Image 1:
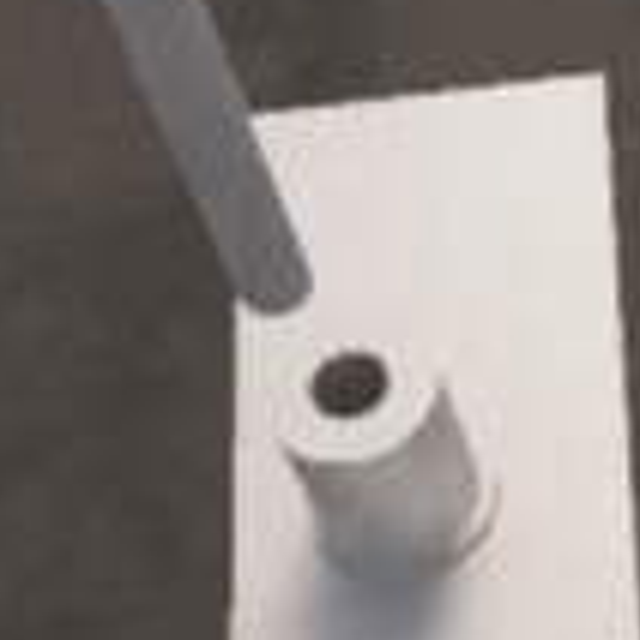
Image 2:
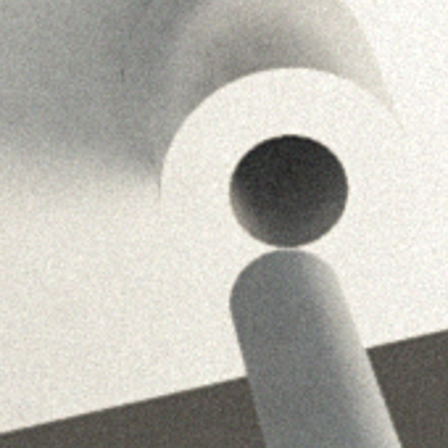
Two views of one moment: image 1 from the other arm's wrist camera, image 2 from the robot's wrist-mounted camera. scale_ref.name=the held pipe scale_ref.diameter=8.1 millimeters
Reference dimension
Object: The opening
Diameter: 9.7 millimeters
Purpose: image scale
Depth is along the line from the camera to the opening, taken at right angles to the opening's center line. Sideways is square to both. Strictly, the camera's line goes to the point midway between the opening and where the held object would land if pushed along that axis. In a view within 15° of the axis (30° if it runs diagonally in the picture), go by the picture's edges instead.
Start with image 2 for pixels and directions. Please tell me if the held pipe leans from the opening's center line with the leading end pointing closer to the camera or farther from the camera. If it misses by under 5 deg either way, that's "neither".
neither

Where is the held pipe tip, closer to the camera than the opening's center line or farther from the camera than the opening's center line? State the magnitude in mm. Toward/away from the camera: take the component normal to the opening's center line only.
Closer, 2 mm

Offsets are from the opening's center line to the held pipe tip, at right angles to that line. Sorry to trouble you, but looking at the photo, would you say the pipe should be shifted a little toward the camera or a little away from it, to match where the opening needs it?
away

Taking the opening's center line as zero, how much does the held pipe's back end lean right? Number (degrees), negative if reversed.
1.9

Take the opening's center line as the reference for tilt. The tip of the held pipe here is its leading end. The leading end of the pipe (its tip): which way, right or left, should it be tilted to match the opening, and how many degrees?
Right, 1.9°
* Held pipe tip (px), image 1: x=277, y=286
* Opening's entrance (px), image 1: x=349, y=384
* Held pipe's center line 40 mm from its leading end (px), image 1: x=182, y=68
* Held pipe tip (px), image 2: x=286, y=301
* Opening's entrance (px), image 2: x=288, y=191
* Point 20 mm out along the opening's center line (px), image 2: x=312, y=284
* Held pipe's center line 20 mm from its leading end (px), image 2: x=322, y=417
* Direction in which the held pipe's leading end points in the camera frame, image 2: [-0.11, -0.40, 0.91]
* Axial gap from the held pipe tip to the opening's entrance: 27 mm
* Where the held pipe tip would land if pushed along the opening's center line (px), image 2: x=257, y=174
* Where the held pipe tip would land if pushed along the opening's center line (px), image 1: x=332, y=402

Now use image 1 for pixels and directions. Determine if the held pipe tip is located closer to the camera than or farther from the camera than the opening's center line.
Closer

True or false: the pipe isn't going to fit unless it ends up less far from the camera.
False
